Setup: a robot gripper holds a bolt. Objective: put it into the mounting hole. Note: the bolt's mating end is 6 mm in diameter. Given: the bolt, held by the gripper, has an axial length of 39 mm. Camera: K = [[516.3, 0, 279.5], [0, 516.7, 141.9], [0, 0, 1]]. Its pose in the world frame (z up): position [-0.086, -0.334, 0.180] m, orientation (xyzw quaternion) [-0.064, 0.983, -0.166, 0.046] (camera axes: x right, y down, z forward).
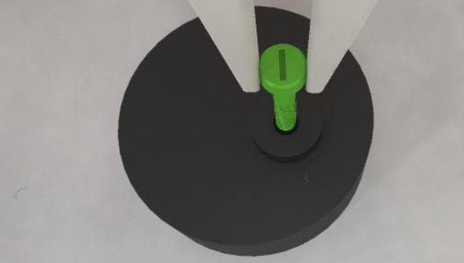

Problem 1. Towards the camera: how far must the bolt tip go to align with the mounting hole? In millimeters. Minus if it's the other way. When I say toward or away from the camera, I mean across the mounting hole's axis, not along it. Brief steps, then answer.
Tip at [286, 121], mounting hole at [285, 122]
Gap along the axis ≈ 2.4 mm
Pushed straight in, it lands at [286, 124]
Its miss has a component of 2.1 px nearer to the camera
Scale that way ≈ 3.04 px/mm
Offset = 2.1 / 3.04 = 0.7 mm
Final answer: -0.7
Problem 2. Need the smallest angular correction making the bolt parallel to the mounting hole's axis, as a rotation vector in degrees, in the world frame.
[2, 2, 0]
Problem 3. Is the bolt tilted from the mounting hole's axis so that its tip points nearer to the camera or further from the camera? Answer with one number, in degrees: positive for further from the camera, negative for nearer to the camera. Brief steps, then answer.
Tip at [286, 121]
30 mm back along its center line: [283, 80]
If it were straight, that would be at [278, 76]
The difference has a component of 4.2 px nearer to the camera
At about 3.66 px/mm, that's 4.2 / 3.66 = 1.1 mm
Its tail end leans asin(1.1 / 30) = 2° that way, so its tip points further from the camera
Final answer: +2
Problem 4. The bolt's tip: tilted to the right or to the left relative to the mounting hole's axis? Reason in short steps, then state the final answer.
Tip at [286, 121]
30 mm back along its center line: [283, 80]
If it were straight, that would be at [278, 76]
The difference has a component of 4.0 px to the right
At about 4.06 px/mm, that's 4.0 / 4.06 = 1.0 mm
Its tail end leans asin(1.0 / 30) = 2° that way, so its tip points to the left
Final answer: Left
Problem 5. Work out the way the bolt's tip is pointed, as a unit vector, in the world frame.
[0.04, -0.03, -1.00]
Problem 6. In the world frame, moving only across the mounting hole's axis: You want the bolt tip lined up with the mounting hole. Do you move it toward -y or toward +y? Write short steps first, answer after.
Move to the right ≈ -0.1 mm, along [-0.96, -0.28, 0.00]
Move further from the camera ≈ 0.7 mm, along [0.28, -0.96, 0.00]
y: -0.1 × -0.28 + 0.7 × -0.96 = -0.6 mm
Final answer: -y
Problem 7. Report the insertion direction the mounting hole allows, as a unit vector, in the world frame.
[0.00, 0.00, -1.00]
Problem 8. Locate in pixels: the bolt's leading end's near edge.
[287, 130]
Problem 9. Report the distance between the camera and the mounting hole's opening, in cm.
15.8 cm
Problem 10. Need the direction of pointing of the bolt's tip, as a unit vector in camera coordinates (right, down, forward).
[0.03, 0.30, 0.95]
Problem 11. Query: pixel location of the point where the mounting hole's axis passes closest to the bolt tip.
[285, 119]
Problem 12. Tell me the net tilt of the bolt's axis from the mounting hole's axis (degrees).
3
